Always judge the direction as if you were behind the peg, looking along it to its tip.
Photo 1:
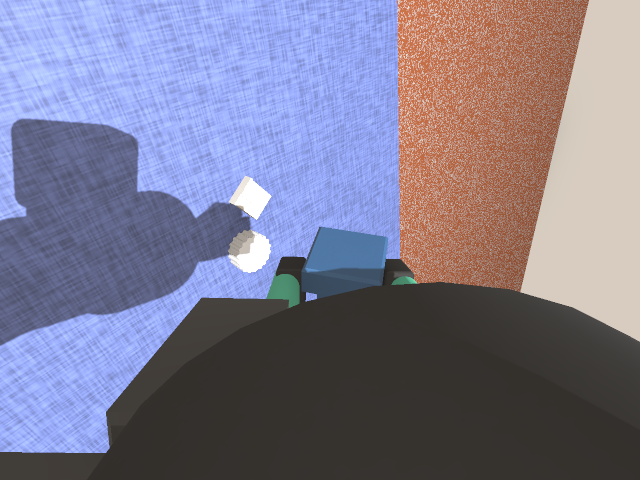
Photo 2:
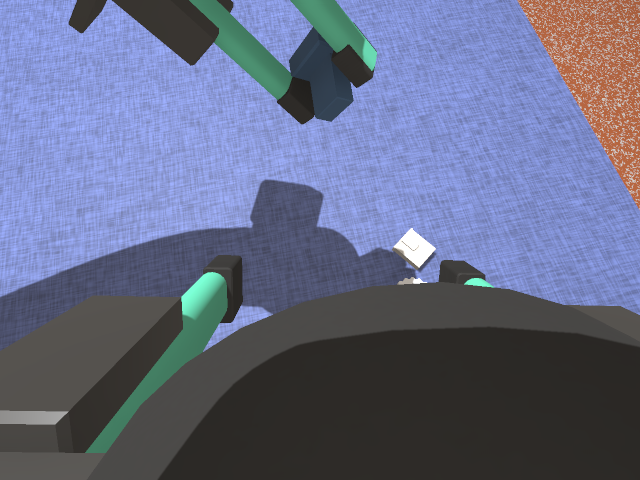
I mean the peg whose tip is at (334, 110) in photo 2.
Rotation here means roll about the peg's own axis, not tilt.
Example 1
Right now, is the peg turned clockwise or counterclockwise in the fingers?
Clockwise

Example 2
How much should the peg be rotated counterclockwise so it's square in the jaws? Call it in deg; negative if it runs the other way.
+13

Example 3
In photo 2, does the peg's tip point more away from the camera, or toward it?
Toward

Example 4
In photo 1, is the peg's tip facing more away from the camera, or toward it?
Away
